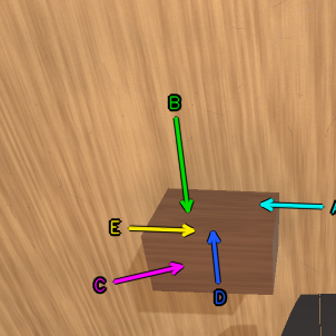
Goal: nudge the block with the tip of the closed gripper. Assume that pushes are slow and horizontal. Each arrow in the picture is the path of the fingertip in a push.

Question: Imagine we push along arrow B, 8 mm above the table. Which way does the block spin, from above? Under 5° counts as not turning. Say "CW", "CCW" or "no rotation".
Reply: CCW
